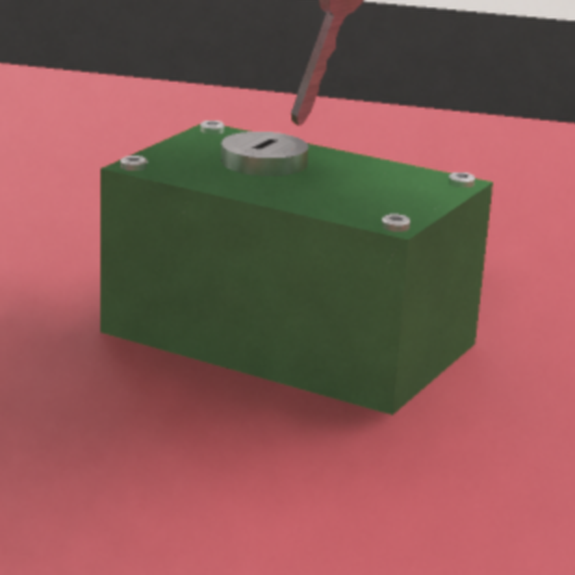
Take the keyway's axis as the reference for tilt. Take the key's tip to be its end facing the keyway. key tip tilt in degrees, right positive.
-16

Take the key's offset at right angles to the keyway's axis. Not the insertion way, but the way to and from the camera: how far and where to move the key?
16.1 mm closer to the camera

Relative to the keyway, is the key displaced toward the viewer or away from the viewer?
Away from the viewer

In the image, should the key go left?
Yes

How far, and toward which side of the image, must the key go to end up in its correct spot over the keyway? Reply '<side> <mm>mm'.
left 7.3mm
